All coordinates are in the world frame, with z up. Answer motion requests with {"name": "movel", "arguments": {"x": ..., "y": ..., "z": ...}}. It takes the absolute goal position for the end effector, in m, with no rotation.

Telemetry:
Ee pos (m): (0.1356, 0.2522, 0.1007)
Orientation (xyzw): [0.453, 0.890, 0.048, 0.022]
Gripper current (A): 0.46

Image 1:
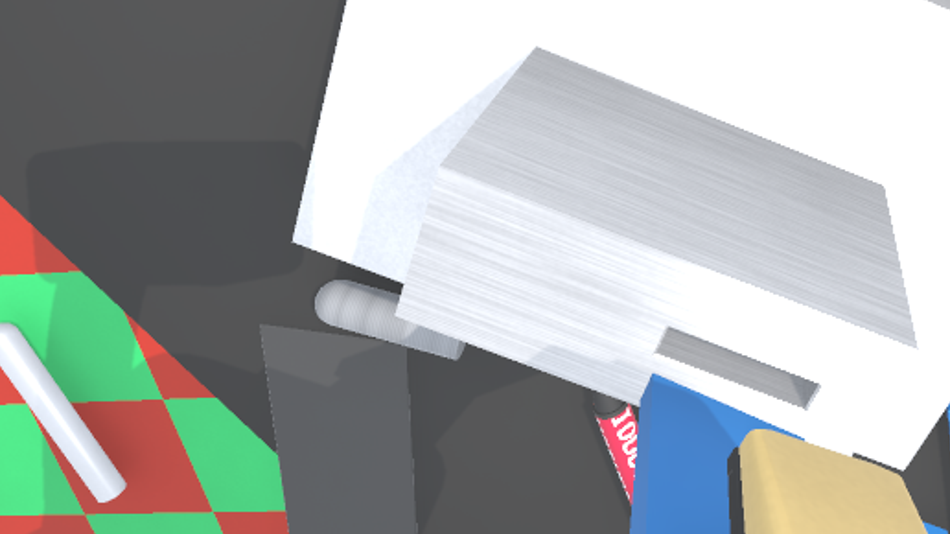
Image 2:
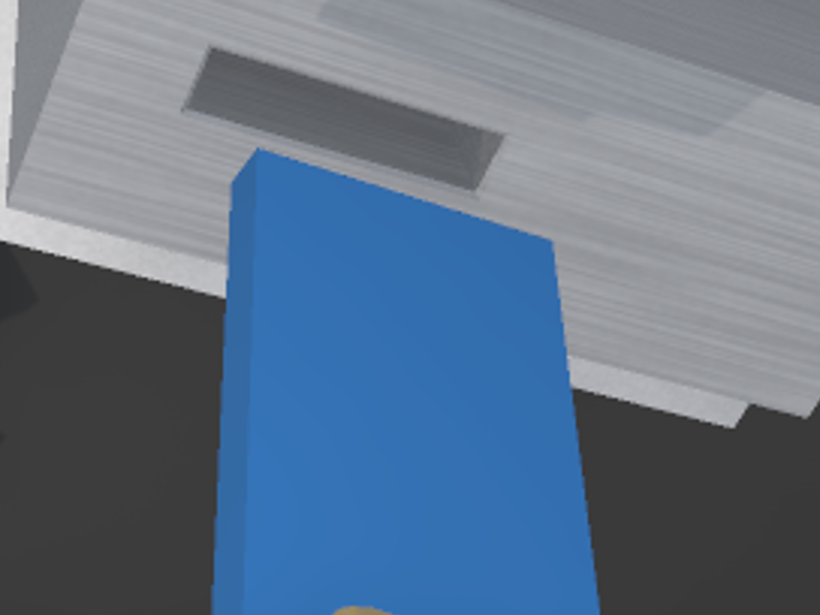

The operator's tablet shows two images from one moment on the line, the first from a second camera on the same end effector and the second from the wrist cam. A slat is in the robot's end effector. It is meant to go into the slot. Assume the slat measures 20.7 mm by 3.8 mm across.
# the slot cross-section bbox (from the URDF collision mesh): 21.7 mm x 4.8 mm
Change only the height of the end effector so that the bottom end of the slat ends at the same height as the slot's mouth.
{"name": "movel", "arguments": {"x": 0.1356, "y": 0.2522, "z": 0.0908}}

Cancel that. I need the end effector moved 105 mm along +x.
{"name": "movel", "arguments": {"x": 0.2406, "y": 0.2522, "z": 0.1007}}
